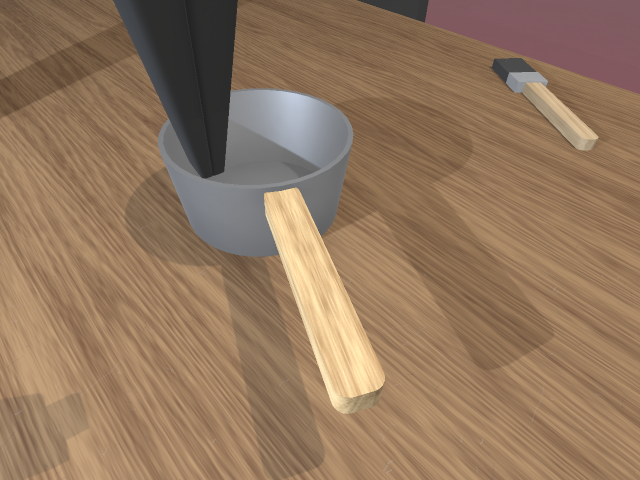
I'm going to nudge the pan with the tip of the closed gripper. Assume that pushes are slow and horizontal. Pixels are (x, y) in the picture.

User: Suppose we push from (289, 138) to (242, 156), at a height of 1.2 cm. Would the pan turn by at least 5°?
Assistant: Yes.
